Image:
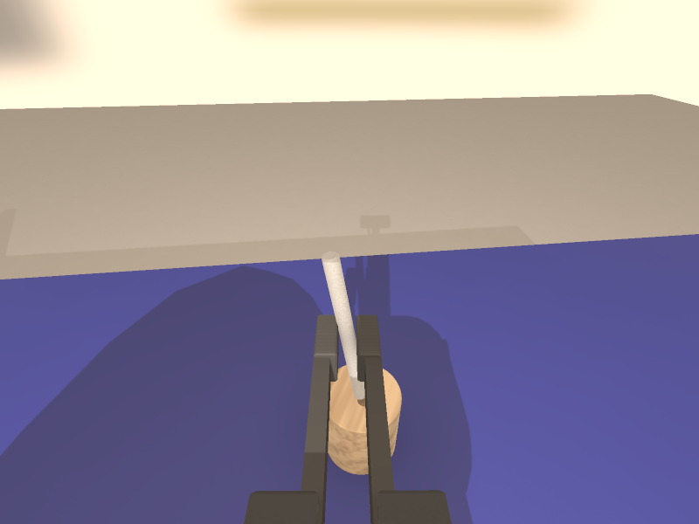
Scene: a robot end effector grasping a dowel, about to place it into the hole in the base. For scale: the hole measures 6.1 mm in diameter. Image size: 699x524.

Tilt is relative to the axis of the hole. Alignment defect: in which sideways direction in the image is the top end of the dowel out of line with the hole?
Left
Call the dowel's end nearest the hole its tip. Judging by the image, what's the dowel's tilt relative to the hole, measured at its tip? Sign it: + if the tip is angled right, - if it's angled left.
8.8°
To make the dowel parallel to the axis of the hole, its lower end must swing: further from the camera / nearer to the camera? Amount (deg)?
further, 0.3°
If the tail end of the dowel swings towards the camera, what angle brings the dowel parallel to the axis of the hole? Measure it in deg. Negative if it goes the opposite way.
0.3
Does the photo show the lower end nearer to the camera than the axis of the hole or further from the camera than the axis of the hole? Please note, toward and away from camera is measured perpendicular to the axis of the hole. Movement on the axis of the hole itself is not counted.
nearer
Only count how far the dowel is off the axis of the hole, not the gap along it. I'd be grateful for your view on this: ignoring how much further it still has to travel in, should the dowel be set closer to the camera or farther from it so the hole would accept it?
farther
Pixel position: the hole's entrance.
(364, 399)
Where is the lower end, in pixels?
(360, 394)
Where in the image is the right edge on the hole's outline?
(371, 400)
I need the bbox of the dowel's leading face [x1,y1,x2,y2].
[355, 389, 365, 399]
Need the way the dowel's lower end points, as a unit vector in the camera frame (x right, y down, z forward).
[0.15, 0.81, 0.56]
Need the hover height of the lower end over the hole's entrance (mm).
8.3 mm
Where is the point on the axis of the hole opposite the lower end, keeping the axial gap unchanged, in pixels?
(364, 388)
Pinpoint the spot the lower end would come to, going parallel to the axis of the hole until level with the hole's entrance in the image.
(360, 406)
